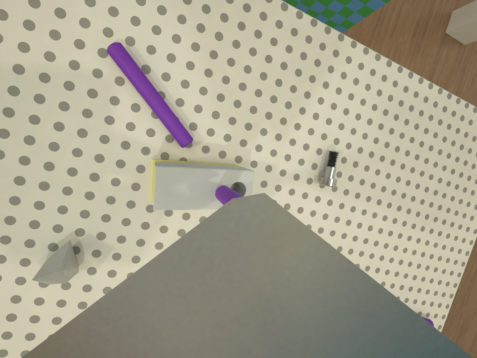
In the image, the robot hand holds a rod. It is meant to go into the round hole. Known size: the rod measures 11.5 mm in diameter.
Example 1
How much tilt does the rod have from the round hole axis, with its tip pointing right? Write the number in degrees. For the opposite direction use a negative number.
0
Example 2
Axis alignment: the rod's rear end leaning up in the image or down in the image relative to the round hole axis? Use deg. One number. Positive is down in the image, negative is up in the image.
0
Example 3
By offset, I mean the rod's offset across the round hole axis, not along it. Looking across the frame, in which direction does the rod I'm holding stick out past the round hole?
To the left.
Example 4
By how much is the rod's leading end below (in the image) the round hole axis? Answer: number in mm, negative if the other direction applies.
1
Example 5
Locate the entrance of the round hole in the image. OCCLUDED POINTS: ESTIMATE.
(238, 190)
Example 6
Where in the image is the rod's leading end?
(222, 193)
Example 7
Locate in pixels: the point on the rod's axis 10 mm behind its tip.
(226, 196)
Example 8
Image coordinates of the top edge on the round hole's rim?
(238, 181)
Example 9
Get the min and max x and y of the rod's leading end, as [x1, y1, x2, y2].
[216, 186, 228, 199]
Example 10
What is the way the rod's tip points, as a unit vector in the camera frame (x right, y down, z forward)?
[-0.35, -0.14, 0.93]
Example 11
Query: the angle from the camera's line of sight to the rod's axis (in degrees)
20
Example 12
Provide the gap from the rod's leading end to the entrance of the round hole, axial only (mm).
1
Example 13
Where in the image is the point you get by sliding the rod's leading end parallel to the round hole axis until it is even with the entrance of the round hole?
(222, 192)
